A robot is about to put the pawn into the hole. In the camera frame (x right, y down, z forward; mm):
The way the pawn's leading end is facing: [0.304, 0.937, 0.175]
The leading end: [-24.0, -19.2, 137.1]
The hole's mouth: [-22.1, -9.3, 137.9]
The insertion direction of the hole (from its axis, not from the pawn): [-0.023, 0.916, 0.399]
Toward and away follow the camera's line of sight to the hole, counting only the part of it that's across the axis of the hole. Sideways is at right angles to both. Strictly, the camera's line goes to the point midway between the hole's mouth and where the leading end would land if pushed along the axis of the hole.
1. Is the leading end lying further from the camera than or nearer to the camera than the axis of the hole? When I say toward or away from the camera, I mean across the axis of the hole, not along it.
Further
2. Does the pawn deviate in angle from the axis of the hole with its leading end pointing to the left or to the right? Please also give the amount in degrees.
Right, 17°
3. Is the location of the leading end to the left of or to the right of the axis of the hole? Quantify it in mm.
Left, 1.6 mm
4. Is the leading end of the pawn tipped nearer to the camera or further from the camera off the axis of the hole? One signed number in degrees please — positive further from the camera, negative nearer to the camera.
-16
